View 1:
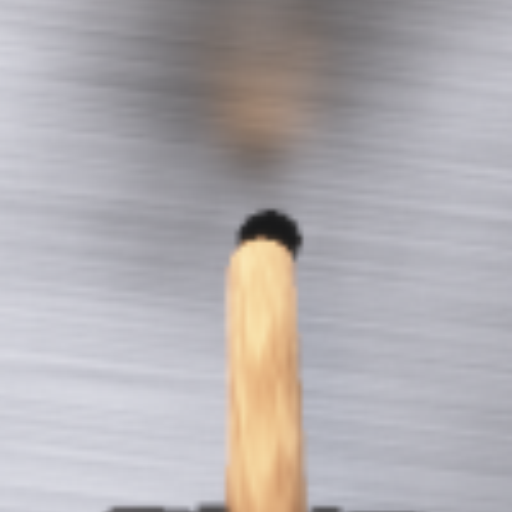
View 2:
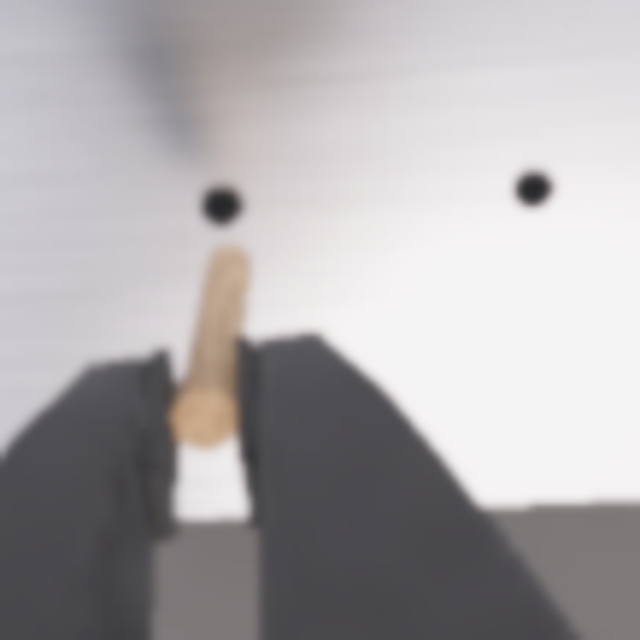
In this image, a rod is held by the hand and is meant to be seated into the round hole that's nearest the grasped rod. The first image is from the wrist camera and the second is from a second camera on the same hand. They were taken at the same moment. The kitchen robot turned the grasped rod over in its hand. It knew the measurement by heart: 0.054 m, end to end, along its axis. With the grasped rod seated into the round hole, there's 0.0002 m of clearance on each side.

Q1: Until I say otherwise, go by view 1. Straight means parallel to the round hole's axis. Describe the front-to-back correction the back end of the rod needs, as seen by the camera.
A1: Leaning toward the camera
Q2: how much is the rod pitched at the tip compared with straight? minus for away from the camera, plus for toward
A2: +4°
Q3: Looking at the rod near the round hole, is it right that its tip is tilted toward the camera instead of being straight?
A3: Yes
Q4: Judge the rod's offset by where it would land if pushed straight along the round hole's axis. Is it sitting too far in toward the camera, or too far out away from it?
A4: Too far in toward the camera
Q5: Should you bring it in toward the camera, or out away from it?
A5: Out away from it
